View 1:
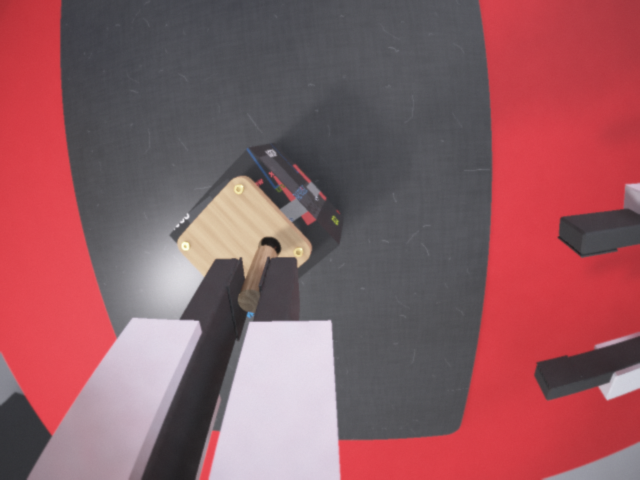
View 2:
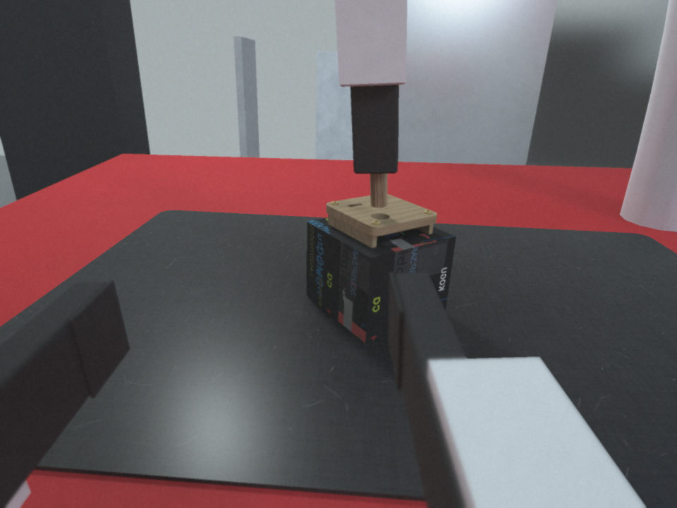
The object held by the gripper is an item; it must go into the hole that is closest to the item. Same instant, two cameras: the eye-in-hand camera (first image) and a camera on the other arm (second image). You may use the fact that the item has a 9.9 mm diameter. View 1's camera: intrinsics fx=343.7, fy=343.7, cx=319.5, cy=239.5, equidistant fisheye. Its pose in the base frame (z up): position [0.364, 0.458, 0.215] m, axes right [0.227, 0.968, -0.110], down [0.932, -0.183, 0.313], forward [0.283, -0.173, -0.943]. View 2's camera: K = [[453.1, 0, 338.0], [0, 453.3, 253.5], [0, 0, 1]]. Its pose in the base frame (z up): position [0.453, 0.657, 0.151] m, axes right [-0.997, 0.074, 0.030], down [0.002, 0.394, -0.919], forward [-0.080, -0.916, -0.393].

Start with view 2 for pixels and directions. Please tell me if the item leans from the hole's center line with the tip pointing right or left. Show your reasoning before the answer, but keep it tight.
Tip at [379, 204]
10 mm back along its center line: [378, 188]
If it were straight, that would be at [380, 187]
The difference has a component of 1.3 px left
At about 1.76 px/mm, that's 1.3 / 1.76 = 0.7 mm
Its tail end leans asin(0.7 / 10) = 4° that way, so its tip points right
Answer: Right
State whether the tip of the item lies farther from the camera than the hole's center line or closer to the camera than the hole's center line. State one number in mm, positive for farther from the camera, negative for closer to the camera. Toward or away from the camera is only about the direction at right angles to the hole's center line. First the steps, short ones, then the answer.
View 2: tip at [379, 204], hole at [380, 216]
View 1: tip at [265, 255], hole at [269, 247]
Let g be the gap along the axis, d the offset away from view 2's camera, and s the offset to the right in view 2
s ≈ -1.3 mm
In view 2 it looks 6.8 mm out along the axis: 0.95 g + 0.31 d = 6.8
In view 1 it looks 0.7 mm across the axis (right is positive): -0.77 d - 0.64 s = 0.7
Solving: g = 7.1 mm, d = 0.2 mm
Answer: 0.2
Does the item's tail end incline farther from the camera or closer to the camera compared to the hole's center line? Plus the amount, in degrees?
6 degrees closer
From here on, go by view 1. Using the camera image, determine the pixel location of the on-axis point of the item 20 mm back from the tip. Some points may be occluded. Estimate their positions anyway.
[259, 276]
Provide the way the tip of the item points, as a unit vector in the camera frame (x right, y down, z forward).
[-0.01, -0.38, 0.93]
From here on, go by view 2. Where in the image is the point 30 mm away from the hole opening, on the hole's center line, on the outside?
[384, 165]
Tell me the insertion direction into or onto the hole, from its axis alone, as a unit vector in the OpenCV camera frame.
[-0.03, 0.92, 0.39]
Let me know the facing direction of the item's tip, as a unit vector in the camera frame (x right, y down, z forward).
[0.06, 0.87, 0.49]
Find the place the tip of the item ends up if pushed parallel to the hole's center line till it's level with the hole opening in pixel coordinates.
[378, 216]
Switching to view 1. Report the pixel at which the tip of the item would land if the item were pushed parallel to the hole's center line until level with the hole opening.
[269, 250]
